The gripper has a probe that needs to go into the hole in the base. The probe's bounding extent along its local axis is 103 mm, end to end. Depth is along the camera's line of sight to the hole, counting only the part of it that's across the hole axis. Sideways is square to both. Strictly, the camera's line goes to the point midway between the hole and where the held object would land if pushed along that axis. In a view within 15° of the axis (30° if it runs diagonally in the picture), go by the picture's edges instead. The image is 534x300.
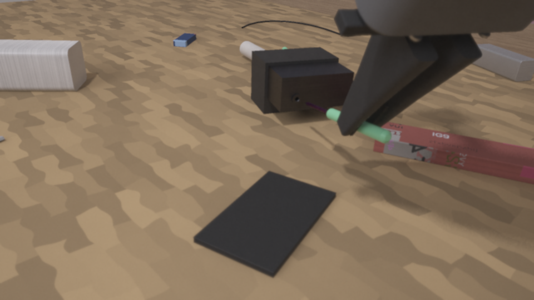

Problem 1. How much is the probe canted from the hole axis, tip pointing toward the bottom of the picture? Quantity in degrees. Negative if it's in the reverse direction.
8
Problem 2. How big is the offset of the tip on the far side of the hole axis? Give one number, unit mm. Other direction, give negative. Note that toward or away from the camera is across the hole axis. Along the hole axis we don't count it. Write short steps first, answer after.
Tip at (305, 102), hole at (297, 99)
Gap along the axis ≈ 8.5 mm
Pushed straight in, it lands at (300, 98)
Its miss has a component of 2.4 px further from the camera
Scale that way ≈ 1.12 px/mm
Offset = 2.4 / 1.12 = 2.1 mm
Final answer: 2.1
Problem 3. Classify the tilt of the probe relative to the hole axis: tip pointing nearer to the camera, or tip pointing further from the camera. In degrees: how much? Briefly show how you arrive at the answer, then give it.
Tip at (305, 102)
50 mm back along its center line: (338, 116)
If it were straight, that would be at (336, 131)
The difference has a component of 7.7 px nearer to the camera
At about 1.24 px/mm, that's 7.7 / 1.24 = 6.2 mm
Its back end leans asin(6.2 / 50) = 7° that way, so its tip points further from the camera
Final answer: Further, 7°
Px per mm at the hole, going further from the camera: 1.1
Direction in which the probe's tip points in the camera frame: [-0.34, -0.28, 0.90]
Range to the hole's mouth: 32.0 cm
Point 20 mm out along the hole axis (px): (307, 109)
